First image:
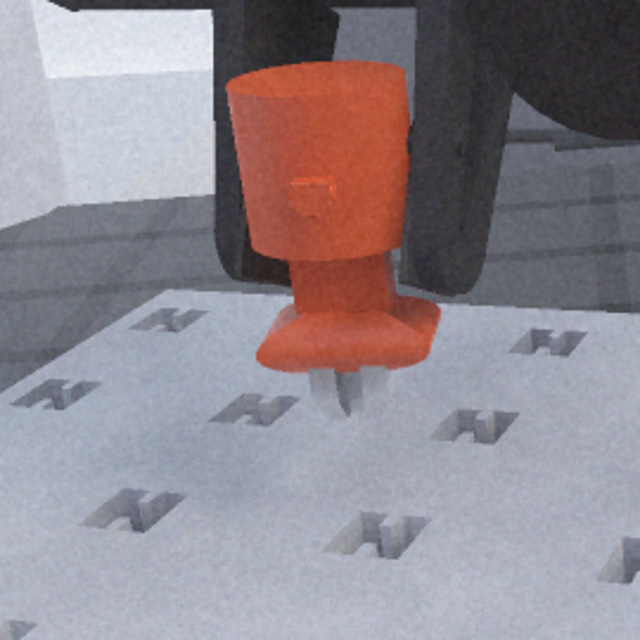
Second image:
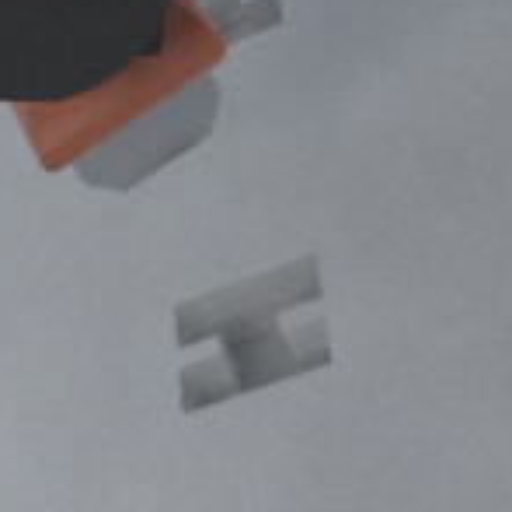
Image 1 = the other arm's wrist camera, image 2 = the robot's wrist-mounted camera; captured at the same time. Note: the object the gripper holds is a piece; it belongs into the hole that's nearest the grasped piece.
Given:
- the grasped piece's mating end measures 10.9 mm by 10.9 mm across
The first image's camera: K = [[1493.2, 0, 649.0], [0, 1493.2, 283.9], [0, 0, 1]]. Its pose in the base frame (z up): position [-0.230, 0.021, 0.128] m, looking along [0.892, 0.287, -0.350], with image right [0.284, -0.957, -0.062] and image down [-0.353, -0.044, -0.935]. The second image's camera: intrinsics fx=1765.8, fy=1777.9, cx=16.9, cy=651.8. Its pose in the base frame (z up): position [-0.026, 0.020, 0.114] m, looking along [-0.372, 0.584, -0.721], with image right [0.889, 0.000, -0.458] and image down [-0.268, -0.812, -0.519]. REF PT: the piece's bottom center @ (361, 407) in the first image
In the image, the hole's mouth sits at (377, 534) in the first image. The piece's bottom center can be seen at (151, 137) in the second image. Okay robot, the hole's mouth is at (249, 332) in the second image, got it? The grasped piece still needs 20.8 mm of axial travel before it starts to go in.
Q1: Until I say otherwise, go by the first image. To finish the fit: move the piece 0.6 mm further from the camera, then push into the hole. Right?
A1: No. That move goes the wrong way. Swing the piece's tail end 2° further from the camera, pivoting on its bottom. Twist it 17° clockwise, as seen from its tail end. Move the piece 0.6 mm nearer to the camera. Then guide it straight in.
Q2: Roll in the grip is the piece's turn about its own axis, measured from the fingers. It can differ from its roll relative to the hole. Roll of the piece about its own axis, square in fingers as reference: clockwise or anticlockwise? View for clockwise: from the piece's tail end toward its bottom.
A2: Anticlockwise
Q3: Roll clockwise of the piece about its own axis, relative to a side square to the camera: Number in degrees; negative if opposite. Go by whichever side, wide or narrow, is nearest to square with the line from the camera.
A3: 13
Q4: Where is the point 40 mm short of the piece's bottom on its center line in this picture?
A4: (325, 144)
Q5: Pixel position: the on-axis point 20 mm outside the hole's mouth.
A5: (360, 414)
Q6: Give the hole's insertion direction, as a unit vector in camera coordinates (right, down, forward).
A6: [0.06, 0.93, 0.35]
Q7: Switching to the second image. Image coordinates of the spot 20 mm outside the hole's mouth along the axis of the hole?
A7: (148, 150)
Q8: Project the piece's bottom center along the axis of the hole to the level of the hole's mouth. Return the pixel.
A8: (257, 329)
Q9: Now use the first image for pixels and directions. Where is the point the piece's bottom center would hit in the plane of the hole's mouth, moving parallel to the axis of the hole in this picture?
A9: (379, 532)
